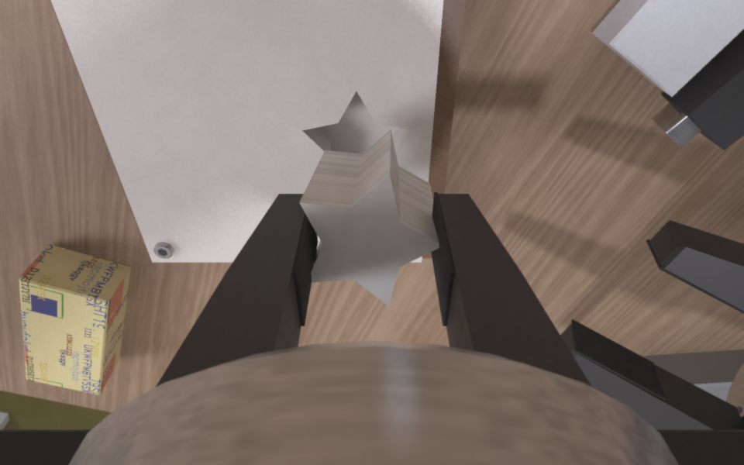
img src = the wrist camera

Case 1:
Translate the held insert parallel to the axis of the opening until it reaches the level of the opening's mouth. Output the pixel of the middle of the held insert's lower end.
(372, 157)
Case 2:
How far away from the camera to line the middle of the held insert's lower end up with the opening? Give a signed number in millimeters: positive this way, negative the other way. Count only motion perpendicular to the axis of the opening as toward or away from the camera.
-3
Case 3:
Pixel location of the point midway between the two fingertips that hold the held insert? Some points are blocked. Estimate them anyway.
(373, 218)
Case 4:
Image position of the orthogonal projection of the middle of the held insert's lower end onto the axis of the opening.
(356, 172)
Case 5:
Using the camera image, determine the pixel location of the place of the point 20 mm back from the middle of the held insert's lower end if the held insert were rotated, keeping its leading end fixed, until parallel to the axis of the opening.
(372, 231)
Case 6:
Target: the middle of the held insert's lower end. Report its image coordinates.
(372, 183)
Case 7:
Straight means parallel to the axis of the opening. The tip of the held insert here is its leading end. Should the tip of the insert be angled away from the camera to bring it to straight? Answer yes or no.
no
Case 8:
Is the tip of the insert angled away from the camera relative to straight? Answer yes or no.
yes
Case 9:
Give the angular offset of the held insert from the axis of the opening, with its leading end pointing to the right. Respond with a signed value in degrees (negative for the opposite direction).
3
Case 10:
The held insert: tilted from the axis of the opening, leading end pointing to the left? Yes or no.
No
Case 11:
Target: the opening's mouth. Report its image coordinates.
(357, 146)
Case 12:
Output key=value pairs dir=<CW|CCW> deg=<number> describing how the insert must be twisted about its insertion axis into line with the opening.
dir=CCW deg=17
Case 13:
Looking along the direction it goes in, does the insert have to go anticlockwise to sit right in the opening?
Yes
